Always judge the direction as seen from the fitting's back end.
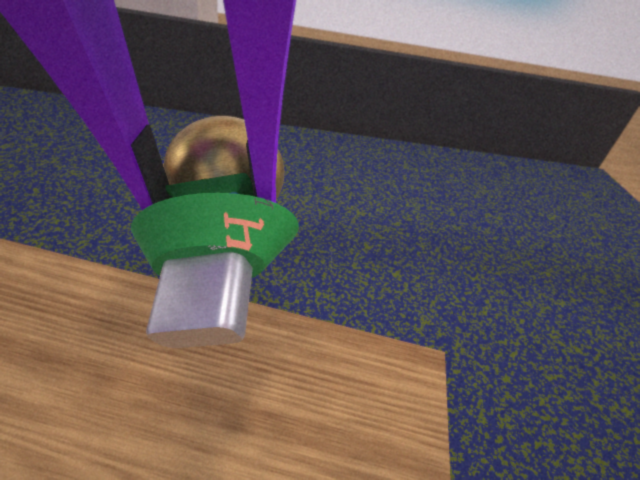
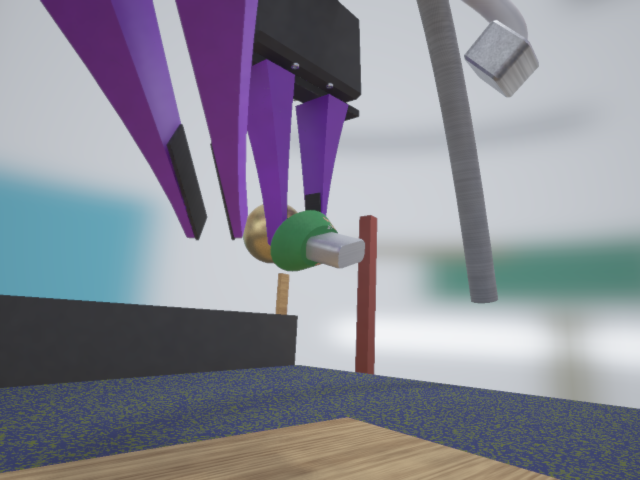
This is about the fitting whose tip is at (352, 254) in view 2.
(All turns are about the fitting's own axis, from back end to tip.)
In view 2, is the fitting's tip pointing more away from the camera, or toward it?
Toward
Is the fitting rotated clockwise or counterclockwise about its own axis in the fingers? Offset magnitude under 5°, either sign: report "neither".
Clockwise
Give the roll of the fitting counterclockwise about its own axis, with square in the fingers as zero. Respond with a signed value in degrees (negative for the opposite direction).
-12
